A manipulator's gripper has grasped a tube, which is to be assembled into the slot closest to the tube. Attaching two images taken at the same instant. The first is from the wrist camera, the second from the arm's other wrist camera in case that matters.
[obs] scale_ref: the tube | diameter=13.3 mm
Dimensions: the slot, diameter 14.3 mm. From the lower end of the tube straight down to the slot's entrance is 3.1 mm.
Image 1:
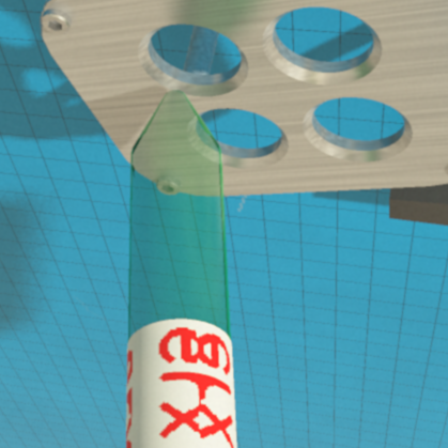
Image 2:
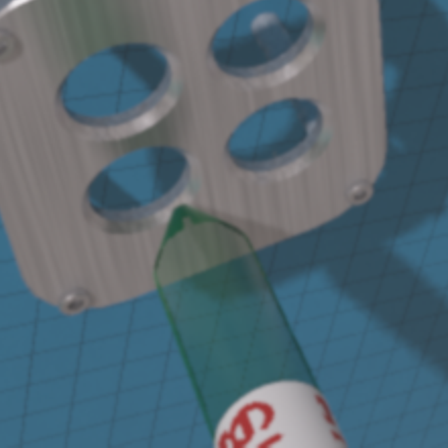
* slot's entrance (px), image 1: [192, 61]
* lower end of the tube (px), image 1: [175, 97]
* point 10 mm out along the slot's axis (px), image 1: [179, 115]
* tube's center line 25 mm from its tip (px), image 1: [177, 227]
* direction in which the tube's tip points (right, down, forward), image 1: [0.01, -0.80, 0.59]
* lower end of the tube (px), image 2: [182, 214]
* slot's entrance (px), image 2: [143, 190]
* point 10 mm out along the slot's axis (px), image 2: [165, 243]
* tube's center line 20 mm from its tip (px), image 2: [218, 300]
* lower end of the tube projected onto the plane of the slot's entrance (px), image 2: [175, 198]
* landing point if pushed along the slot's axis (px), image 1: [179, 81]
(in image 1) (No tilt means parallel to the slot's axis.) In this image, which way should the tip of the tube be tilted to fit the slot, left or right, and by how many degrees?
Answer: Right, 10.8 degrees
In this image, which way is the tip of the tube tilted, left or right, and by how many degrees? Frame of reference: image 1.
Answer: Left, 10.8 degrees
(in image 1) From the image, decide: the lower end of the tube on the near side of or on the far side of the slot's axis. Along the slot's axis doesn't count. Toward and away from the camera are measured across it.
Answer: far side
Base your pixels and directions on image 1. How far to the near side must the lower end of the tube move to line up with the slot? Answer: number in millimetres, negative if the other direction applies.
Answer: 6
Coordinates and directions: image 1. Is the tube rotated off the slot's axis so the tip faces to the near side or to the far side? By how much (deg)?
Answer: 9.6° to the far side
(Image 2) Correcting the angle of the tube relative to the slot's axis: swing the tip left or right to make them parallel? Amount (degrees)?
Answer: 0.9° left
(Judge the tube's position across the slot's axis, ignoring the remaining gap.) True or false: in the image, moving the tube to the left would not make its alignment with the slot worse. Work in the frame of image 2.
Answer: True
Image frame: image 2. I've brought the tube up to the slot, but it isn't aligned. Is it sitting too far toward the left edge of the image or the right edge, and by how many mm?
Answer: The right edge, 4 mm
